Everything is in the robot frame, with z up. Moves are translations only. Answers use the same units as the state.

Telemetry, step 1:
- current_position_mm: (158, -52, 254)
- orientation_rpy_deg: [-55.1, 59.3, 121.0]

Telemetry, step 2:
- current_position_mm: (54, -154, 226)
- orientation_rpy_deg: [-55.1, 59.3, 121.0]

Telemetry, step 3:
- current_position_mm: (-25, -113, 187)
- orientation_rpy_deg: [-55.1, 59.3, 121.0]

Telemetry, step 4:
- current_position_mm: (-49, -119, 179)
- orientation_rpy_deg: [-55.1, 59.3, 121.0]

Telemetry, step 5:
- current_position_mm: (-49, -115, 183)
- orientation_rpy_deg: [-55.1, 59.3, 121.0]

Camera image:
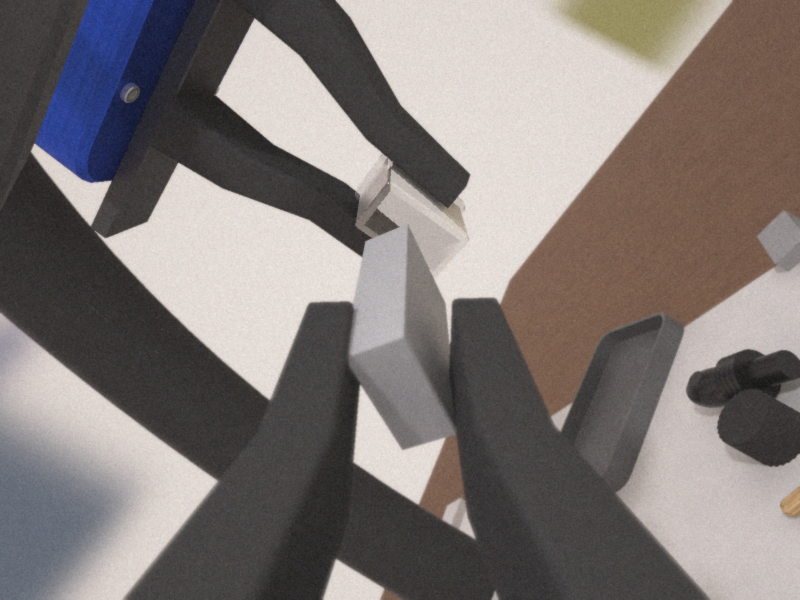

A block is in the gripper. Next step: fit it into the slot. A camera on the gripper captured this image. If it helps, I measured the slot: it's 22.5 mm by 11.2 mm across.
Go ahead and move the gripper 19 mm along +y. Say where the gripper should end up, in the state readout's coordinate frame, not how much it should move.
(-49, -96, 183)

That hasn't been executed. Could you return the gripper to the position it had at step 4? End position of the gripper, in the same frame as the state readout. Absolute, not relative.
(-49, -119, 179)

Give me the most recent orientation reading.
[-55.1, 59.3, 121.0]
